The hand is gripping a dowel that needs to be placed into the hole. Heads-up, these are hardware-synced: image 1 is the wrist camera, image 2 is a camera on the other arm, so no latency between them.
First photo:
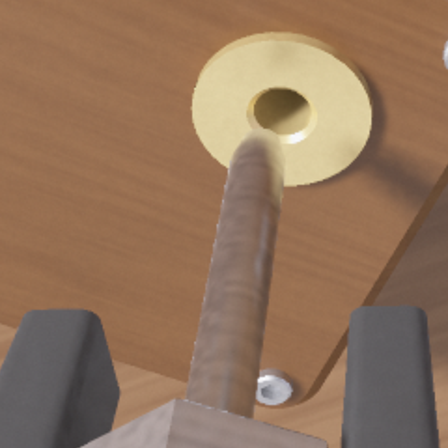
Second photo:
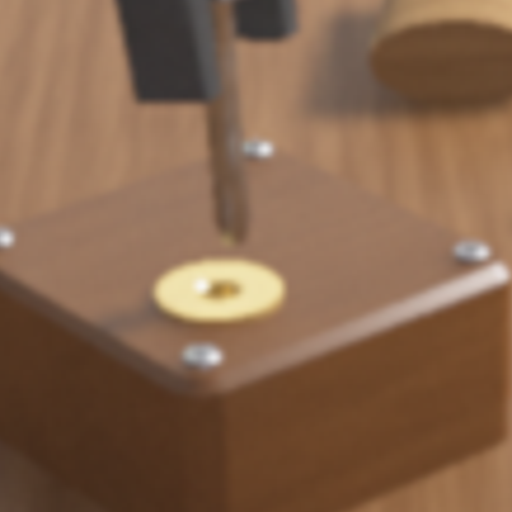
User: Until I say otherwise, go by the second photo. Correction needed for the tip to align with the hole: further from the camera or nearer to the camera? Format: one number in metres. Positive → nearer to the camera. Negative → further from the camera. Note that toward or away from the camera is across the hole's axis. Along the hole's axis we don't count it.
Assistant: -0.0003
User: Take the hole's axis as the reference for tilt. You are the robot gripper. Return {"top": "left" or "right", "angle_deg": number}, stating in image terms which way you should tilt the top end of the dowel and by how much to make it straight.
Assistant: {"top": "right", "angle_deg": 2}
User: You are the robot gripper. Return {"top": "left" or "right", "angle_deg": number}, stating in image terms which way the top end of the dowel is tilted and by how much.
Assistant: {"top": "left", "angle_deg": 2}
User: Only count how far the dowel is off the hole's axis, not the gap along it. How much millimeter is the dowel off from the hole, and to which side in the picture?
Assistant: 2.3 mm to the right
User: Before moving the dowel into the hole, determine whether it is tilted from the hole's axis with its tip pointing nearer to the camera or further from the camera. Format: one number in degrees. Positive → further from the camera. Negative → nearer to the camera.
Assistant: 0
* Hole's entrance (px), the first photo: [282, 115]
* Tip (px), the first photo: [261, 143]
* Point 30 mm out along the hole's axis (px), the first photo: [233, 369]
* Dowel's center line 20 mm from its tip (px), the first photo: [233, 321]
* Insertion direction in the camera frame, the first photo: [-0.02, -0.51, 0.86]
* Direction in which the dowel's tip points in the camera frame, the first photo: [-0.04, -0.54, 0.84]
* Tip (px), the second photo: [234, 239]
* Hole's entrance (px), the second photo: [219, 289]
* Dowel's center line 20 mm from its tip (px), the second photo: [220, 89]
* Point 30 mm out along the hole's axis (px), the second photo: [207, 64]
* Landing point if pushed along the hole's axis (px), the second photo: [237, 289]
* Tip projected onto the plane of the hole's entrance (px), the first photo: [271, 96]
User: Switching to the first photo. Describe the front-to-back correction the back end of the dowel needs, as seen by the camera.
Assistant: Leaning toward the camera
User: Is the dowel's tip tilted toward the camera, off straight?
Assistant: Yes.
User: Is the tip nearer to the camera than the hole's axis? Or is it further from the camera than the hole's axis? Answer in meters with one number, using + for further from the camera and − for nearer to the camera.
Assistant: -0.0019
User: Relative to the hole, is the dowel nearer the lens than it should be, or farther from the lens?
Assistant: Nearer
